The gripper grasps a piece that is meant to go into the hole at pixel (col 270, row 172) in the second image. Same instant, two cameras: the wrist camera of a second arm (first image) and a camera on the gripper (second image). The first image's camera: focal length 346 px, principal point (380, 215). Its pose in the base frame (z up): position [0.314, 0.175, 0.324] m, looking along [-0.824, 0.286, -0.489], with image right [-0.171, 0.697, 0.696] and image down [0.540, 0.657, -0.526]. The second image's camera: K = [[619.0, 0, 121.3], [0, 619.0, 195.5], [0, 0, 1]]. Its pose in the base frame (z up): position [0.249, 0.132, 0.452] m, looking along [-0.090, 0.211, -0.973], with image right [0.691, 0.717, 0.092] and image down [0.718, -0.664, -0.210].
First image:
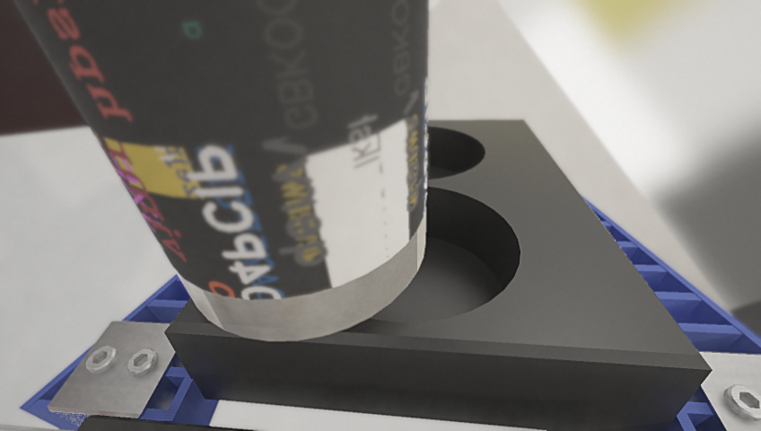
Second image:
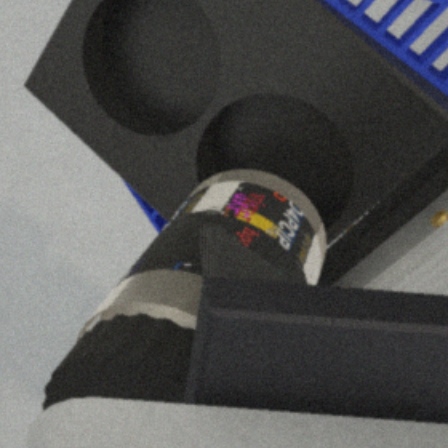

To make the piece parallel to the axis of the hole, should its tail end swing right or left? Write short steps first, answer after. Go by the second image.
Leading end at (252, 233)
50 mm back along its center line: (195, 337)
If it were straight, that would be at (184, 324)
The difference has a component of 11.3 px right
At about 4.44 px/mm, that's 11.3 / 4.44 = 2.5 mm
Its tail end leans asin(2.5 / 50) = 3° that way, so its leading end points left
Answer: left
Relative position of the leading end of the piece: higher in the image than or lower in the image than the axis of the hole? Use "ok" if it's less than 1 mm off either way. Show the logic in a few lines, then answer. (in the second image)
Leading end at (252, 233), hole at (270, 172)
Gap along the axis ≈ 2.7 mm
Pushed straight in, it lands at (255, 229)
Its miss has a component of 60.0 px down in the image
Scale that way ≈ 3.27 px/mm
Offset = 60.0 / 3.27 = 18.3 mm
Answer: lower
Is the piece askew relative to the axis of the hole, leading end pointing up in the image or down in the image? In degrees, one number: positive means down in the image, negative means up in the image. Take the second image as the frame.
-3
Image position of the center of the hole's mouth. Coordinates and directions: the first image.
(405, 235)
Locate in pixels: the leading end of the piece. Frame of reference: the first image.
(312, 248)
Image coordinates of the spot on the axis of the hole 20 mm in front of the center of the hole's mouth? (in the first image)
(404, 141)
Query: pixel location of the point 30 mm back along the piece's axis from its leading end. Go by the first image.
(271, 79)
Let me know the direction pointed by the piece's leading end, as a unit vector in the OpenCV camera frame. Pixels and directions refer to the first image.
[0.07, 0.80, 0.60]
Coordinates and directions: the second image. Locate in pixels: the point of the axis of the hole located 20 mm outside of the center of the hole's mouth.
(248, 197)
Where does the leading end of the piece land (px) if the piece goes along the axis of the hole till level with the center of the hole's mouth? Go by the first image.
(314, 259)
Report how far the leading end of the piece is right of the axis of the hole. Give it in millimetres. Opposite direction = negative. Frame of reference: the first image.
-17.9
